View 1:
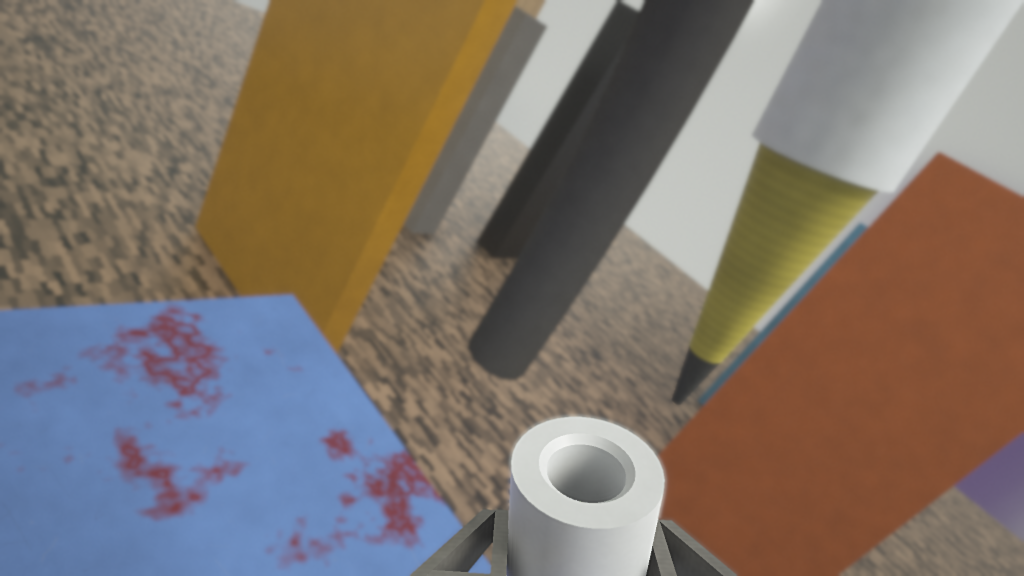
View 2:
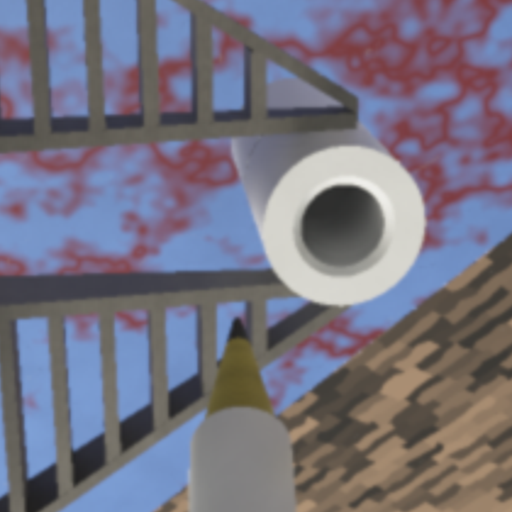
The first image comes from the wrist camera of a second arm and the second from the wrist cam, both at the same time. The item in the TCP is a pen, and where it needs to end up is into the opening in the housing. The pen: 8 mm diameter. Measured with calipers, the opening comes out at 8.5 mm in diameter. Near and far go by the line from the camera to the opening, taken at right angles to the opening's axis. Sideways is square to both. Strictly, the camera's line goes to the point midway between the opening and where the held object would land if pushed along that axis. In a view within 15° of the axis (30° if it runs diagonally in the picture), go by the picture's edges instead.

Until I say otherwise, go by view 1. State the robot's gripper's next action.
Swing the pen's rear end 16 degrees to the left, pivoting on its leading end. Shift the pen 7 mm to the left and 11 mm further from the camera. Then slide it straight in.
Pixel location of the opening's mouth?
(586, 465)
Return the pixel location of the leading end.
(676, 401)
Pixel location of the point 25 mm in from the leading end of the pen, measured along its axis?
(888, 45)
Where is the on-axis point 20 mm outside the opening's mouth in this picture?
(607, 298)
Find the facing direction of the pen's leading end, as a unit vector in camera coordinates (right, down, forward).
[-0.29, 0.83, 0.48]
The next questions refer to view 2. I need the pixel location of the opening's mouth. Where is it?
(343, 227)
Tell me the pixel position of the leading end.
(237, 320)
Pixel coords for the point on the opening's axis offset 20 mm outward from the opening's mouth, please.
(375, 280)
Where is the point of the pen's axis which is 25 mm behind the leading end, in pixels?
(242, 499)
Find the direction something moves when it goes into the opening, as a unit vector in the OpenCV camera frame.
[0.02, -0.40, 0.92]
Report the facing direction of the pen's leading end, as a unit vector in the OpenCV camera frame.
[0.06, -0.63, 0.78]
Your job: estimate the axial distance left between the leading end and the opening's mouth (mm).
18 mm
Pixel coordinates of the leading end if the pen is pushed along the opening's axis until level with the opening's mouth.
(225, 269)
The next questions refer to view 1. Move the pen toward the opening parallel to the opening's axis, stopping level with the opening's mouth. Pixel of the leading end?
(642, 567)
